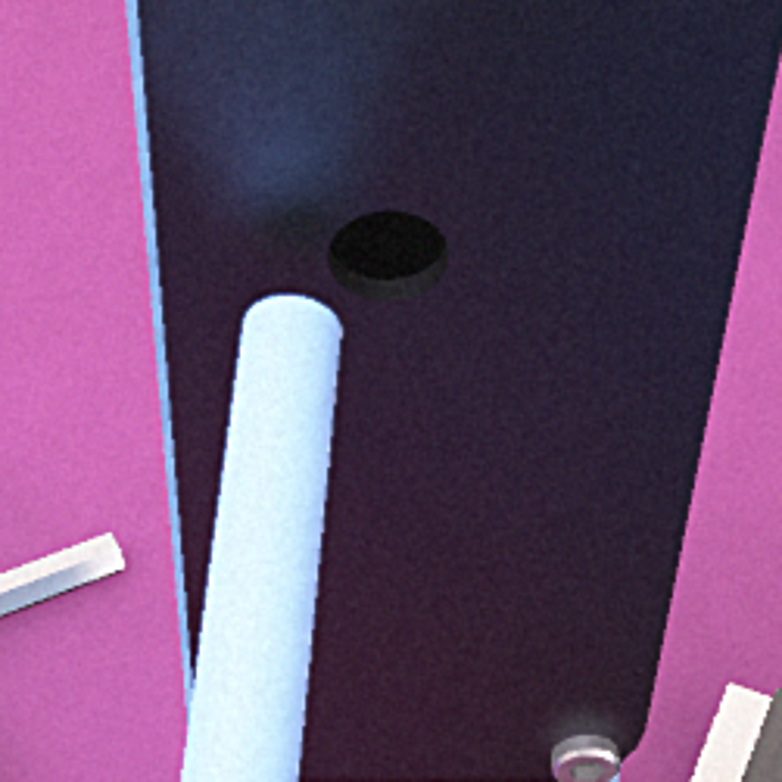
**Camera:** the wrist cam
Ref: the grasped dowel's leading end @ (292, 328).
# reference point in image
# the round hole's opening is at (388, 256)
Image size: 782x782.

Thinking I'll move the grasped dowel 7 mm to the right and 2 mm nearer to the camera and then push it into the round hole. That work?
No. Swing the grasped dowel's back end 5° to the right and 5° nearer to the camera, pivoting on its leading end. Then make that move, and push it straight in.
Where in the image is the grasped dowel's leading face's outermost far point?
(293, 360)
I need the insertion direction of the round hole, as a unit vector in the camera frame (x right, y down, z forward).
[0.01, -0.73, 0.68]
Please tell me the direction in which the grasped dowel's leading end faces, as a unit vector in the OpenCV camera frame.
[0.09, -0.78, 0.62]
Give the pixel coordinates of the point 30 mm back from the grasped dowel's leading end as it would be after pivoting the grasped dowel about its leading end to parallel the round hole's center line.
(288, 656)
